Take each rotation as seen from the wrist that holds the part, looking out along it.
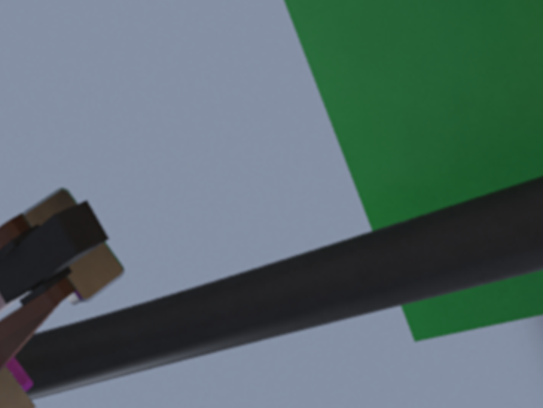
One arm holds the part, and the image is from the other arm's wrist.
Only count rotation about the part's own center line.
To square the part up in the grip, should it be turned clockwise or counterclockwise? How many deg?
Clockwise, 6°
